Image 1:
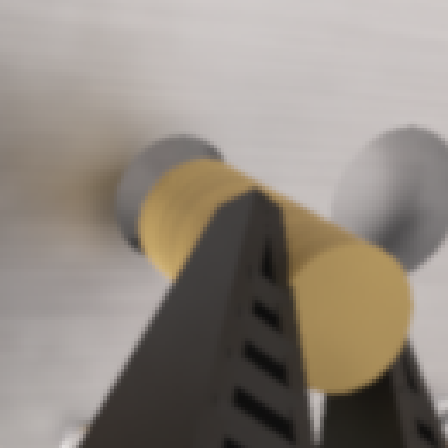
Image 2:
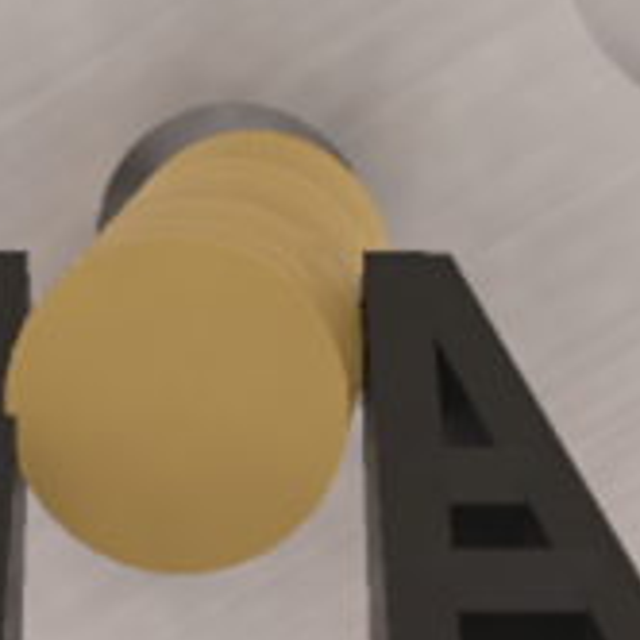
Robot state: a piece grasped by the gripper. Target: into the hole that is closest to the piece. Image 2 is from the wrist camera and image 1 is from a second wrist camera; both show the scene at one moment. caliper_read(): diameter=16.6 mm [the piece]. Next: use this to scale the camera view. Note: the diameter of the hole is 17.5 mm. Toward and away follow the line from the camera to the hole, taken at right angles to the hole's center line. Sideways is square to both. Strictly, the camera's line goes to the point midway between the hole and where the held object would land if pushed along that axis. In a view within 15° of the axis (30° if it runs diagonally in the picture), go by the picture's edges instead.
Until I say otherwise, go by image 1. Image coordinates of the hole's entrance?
[174, 198]
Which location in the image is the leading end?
[199, 220]
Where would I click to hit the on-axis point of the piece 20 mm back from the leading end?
[265, 265]
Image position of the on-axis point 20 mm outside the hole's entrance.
[250, 246]
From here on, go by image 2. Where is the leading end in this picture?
[254, 264]
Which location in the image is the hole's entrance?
[233, 239]
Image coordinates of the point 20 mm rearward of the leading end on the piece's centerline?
[219, 327]
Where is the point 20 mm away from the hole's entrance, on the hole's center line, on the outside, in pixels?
[237, 291]
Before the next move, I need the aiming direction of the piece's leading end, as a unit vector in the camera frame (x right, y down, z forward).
[0.12, -0.17, 0.98]
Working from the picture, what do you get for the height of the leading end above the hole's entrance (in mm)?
6.0
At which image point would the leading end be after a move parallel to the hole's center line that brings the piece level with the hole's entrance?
[252, 249]
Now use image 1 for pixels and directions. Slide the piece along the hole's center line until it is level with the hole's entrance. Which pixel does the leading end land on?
[178, 207]
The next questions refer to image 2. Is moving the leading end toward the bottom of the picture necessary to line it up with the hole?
no
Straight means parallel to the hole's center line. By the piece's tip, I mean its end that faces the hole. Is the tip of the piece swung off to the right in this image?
Yes.
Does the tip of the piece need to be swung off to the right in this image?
No.
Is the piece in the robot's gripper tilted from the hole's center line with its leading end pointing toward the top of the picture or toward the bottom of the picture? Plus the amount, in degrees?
1.0° up
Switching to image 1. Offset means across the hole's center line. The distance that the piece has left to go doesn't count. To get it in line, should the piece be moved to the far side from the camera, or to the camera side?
To the camera side, 1.2 mm.
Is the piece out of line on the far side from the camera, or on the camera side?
On the far side from the camera, 1.2 mm.
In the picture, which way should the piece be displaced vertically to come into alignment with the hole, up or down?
Up
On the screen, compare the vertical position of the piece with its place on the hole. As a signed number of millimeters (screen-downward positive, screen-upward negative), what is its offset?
+0.7 mm
